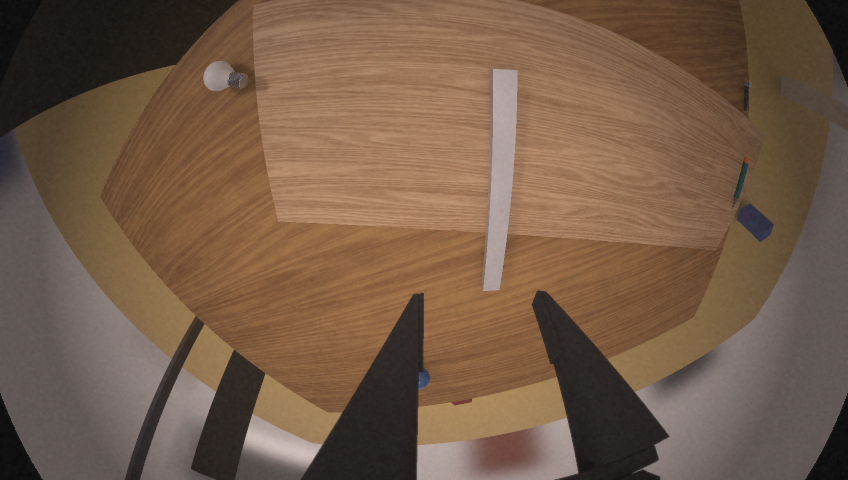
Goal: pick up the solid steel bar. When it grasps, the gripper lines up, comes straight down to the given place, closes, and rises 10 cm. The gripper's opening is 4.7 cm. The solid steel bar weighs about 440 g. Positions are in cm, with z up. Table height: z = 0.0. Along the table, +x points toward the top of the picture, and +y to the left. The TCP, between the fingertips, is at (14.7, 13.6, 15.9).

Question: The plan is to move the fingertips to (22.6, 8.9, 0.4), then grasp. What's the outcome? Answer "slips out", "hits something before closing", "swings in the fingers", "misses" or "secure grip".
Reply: swings in the fingers

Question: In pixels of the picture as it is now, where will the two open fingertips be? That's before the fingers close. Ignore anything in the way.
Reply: (484, 73) and (539, 79)
